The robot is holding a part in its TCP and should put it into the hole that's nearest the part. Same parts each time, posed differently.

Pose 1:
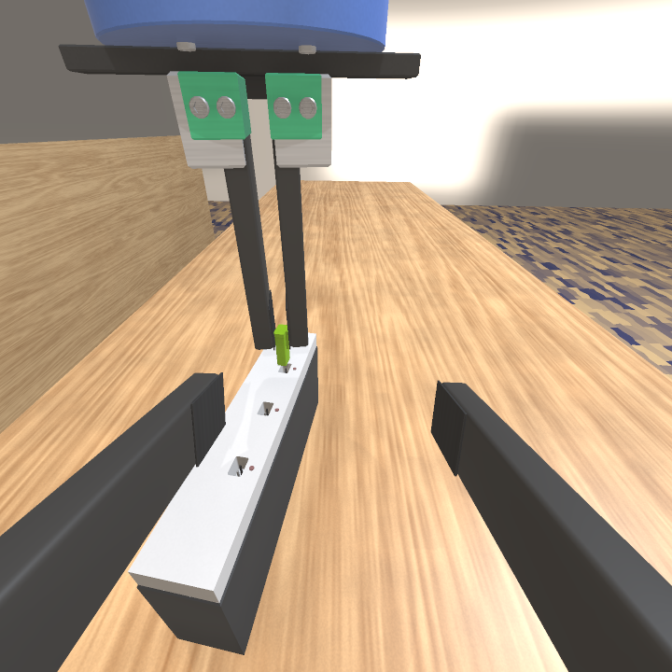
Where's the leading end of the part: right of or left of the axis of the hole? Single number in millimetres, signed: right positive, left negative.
0
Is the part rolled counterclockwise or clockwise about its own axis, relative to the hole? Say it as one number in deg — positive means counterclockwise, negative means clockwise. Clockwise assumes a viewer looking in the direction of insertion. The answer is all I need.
0.0
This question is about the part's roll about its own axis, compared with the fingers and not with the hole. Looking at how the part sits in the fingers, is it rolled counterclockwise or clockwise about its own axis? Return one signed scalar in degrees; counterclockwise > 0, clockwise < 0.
-16.8
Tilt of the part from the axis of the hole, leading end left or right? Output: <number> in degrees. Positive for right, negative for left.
0.0
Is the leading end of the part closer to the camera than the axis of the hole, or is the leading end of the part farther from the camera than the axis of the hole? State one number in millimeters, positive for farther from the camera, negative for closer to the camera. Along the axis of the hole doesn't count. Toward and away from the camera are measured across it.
0
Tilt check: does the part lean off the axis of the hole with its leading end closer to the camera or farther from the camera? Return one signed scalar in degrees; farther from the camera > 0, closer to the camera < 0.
0.3
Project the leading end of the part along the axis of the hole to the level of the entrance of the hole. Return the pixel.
(284, 368)
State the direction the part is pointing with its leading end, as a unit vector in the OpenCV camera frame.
[-0.02, 0.83, 0.56]

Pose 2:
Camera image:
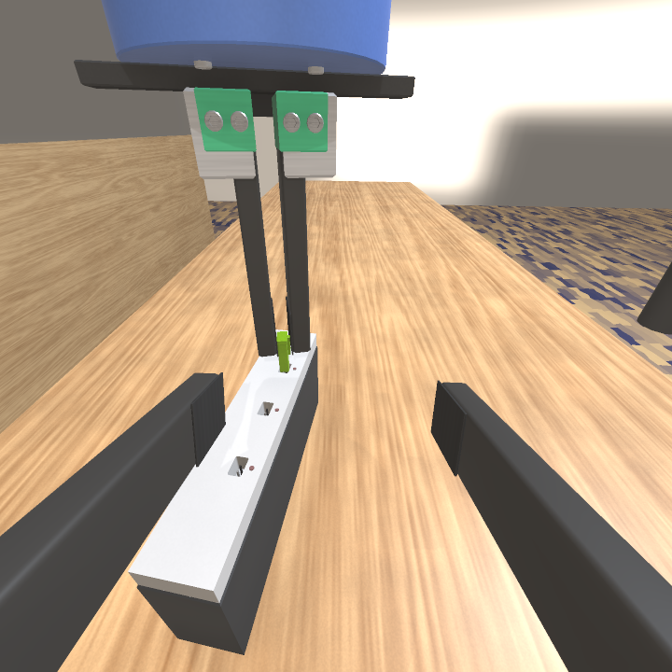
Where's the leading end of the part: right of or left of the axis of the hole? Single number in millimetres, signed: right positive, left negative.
0
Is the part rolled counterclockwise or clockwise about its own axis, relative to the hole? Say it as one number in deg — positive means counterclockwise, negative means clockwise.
15.1
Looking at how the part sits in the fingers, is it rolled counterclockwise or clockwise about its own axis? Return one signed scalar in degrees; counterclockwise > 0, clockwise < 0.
-6.7
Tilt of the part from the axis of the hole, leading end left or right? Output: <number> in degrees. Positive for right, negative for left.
0.0
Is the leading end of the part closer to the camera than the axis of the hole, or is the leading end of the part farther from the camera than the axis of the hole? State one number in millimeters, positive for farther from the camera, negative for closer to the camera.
0
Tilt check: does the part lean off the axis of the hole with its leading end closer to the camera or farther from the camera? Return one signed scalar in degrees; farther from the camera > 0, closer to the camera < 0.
0.0
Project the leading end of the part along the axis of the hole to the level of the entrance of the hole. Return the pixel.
(284, 368)
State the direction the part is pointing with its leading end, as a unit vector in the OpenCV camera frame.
[-0.01, 0.83, 0.55]

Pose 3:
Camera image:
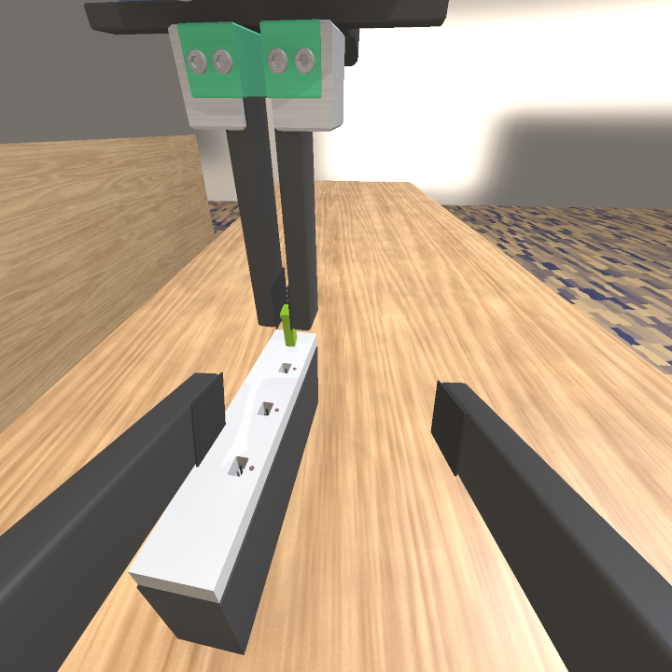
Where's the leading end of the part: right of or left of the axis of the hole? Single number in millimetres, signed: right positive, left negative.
5
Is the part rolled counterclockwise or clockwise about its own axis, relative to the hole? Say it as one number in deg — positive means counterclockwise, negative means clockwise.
5.6
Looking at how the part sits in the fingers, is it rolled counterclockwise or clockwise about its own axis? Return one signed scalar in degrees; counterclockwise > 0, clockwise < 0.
5.7
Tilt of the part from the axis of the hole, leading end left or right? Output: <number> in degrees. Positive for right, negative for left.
3.1
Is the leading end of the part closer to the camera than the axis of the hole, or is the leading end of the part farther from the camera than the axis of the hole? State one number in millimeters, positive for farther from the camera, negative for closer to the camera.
2
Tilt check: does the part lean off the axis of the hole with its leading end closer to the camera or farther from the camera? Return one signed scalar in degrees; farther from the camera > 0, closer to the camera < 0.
5.4
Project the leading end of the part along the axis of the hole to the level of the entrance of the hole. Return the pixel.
(293, 365)
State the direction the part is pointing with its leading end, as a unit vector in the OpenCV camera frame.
[0.03, 0.77, 0.64]

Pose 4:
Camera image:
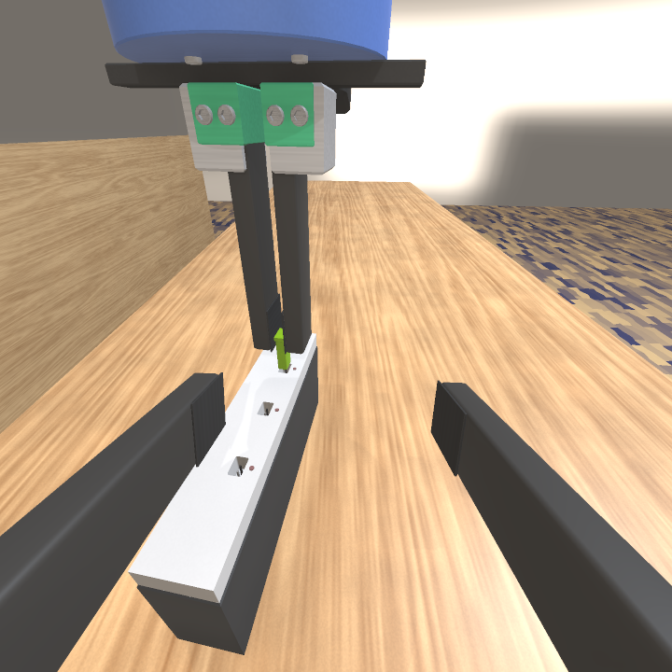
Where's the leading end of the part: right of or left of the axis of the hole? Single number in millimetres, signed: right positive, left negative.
0
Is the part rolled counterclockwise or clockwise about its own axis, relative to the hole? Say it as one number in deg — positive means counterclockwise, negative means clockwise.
0.0
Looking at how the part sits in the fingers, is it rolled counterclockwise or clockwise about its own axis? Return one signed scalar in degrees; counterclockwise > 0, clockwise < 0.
0.0
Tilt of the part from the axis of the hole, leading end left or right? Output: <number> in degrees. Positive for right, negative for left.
0.0
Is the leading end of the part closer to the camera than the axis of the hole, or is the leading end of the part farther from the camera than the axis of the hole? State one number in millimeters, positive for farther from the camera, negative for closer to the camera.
0
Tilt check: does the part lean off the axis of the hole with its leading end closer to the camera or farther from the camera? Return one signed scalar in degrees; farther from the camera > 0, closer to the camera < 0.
0.0
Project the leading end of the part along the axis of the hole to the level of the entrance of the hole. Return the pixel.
(284, 367)
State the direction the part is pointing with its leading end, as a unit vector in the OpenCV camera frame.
[-0.01, 0.83, 0.55]
